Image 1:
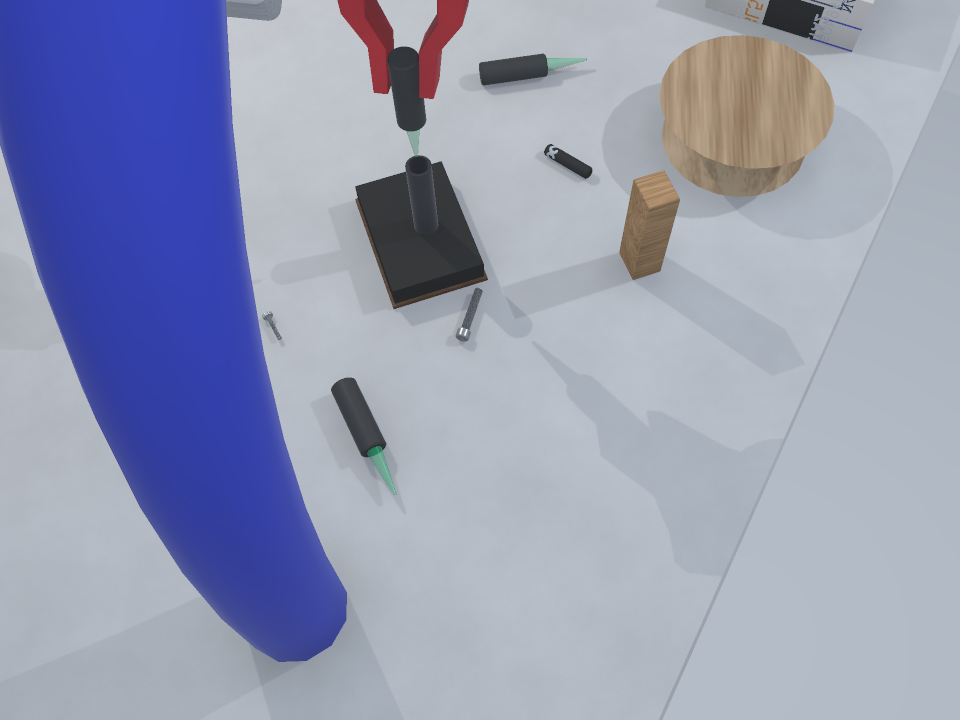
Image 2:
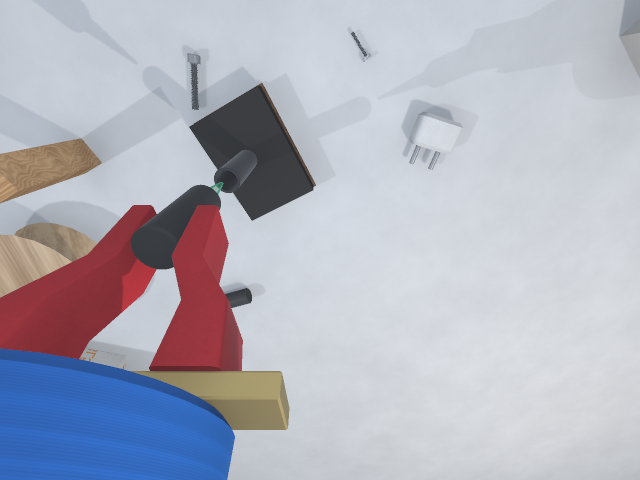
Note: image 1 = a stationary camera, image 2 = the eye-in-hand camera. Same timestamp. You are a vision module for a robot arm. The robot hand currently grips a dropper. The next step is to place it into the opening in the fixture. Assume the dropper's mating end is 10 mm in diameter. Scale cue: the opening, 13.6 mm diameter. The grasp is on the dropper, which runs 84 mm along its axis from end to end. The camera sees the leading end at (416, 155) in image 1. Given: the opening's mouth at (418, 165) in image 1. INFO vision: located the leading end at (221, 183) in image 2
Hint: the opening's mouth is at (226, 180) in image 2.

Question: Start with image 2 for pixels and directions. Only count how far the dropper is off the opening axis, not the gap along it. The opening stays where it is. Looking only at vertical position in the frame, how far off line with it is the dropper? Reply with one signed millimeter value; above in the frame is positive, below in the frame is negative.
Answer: +2 mm

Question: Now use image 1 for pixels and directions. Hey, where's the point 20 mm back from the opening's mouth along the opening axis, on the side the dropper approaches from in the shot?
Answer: (415, 145)

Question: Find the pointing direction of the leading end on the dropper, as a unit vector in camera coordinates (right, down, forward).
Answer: [0.03, 0.45, 0.89]

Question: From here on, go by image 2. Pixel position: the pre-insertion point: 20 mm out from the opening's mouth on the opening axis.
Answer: (218, 189)

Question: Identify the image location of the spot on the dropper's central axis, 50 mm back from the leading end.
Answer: (191, 213)

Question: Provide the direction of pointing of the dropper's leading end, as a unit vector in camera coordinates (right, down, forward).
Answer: [-0.03, -0.45, 0.89]

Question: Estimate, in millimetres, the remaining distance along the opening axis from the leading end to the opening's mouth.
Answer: 11 mm

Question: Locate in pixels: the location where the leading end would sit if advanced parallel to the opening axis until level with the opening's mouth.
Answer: (226, 178)

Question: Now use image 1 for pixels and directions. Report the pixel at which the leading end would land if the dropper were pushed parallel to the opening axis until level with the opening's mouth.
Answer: (418, 167)
